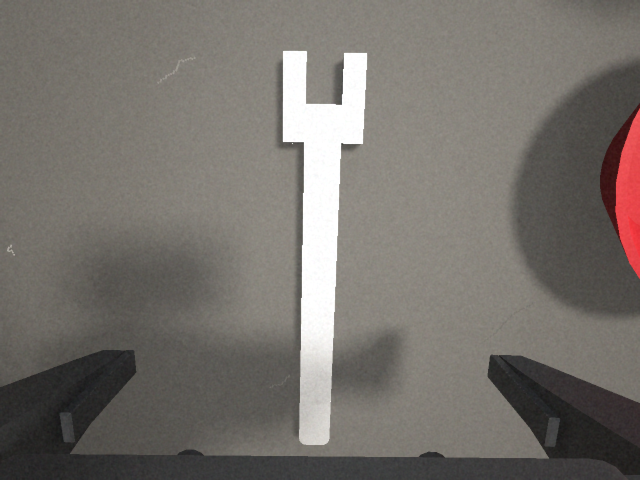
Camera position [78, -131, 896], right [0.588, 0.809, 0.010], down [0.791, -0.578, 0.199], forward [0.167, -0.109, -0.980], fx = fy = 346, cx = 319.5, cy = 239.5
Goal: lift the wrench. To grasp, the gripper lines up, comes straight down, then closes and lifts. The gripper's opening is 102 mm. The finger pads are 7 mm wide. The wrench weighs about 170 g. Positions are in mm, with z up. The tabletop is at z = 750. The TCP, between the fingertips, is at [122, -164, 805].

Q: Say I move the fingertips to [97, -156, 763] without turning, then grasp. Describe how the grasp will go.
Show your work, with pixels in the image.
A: Open fingertips: [162, 243] and [422, 248]
Their height above the table: 13 mm
Way in: clear.
Between the pads: nothing. They close 5 mm short of it.
Answer: The fingers miss it, and close on air.
